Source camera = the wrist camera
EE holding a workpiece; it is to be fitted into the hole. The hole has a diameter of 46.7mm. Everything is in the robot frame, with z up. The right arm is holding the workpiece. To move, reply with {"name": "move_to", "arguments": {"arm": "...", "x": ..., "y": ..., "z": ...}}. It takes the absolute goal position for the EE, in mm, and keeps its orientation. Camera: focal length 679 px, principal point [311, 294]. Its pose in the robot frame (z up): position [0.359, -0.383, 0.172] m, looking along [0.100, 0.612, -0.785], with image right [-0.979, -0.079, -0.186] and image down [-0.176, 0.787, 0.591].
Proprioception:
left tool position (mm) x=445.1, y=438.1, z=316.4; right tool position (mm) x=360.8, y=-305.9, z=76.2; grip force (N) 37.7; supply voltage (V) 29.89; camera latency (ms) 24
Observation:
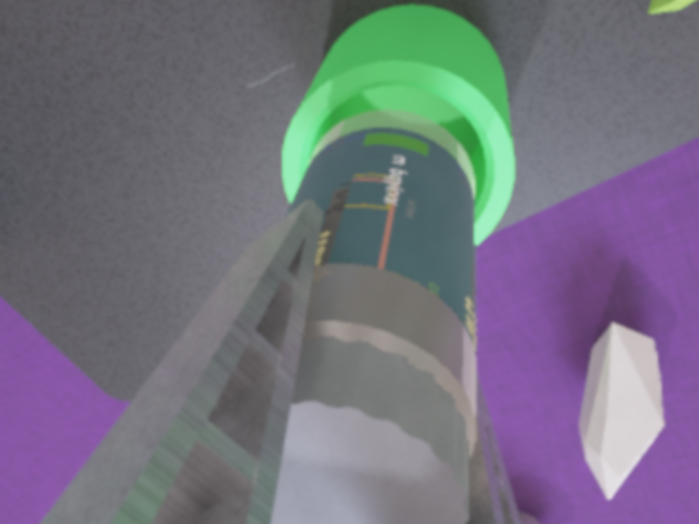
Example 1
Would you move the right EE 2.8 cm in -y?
{"name": "move_to", "arguments": {"arm": "right", "x": 360.8, "y": -333.9, "z": 76.2}}
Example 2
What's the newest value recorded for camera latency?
24 ms
